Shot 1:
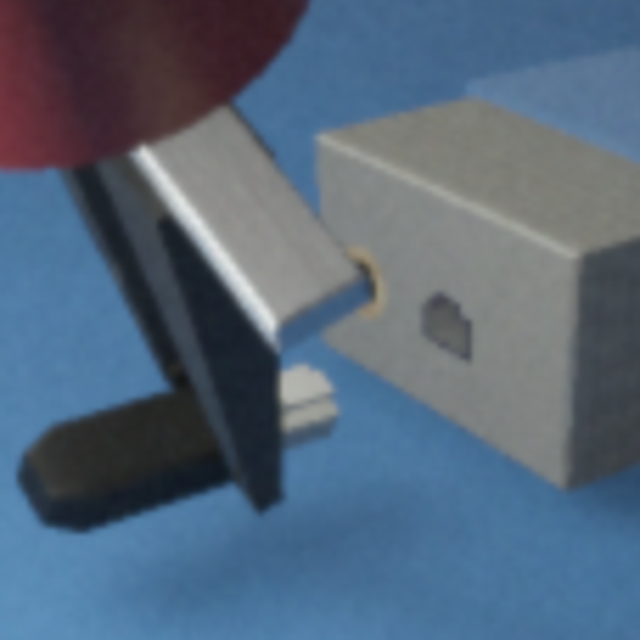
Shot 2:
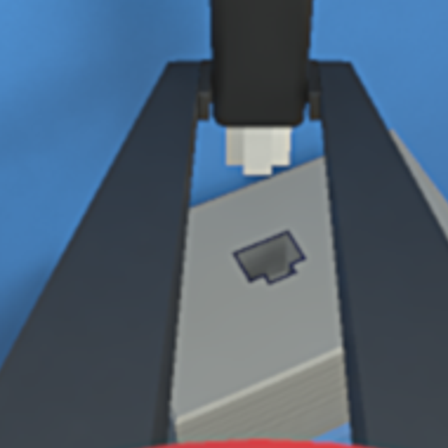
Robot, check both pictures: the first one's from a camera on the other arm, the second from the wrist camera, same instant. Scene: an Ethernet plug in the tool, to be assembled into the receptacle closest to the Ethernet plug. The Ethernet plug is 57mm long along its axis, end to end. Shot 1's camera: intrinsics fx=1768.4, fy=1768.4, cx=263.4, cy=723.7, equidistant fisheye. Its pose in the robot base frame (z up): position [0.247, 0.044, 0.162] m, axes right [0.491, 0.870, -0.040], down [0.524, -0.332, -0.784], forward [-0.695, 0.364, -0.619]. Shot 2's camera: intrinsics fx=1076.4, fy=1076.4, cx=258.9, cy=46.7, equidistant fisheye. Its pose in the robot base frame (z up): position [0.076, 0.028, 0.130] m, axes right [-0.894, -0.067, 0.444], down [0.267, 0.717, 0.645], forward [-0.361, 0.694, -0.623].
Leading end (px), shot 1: x=319, y=400
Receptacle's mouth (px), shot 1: x=447, y=329
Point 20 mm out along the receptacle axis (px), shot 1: x=359, y=358
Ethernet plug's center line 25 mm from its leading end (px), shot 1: x=199, y=437
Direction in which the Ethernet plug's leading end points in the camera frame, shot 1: [0.83, -0.34, 0.44]
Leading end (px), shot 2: x=257, y=151
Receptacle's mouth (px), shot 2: x=269, y=256
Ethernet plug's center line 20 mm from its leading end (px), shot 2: x=259, y=84
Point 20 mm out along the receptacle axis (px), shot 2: x=270, y=199
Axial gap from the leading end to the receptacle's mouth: 28.7 mm
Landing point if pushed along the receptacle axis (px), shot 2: x=257, y=236
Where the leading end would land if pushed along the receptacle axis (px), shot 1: x=447, y=356

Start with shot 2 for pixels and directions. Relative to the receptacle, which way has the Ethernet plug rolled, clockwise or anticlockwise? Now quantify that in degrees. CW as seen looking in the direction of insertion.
26° clockwise

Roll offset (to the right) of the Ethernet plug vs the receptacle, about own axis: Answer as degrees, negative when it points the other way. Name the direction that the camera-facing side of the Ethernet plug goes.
-26

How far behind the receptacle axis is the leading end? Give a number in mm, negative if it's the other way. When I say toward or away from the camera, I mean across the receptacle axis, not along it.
5.0

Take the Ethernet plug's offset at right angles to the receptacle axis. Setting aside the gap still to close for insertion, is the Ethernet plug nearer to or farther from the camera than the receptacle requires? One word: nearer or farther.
farther

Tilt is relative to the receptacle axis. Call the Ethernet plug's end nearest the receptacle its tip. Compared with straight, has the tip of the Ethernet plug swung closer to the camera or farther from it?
farther

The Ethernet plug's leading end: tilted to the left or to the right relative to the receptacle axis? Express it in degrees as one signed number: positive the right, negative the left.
-1

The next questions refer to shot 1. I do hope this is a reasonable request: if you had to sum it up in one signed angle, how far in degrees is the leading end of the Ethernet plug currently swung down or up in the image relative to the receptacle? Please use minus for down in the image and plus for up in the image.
-2°

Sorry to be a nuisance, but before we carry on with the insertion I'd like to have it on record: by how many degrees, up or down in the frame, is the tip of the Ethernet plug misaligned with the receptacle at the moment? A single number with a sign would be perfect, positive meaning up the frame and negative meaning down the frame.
-2°
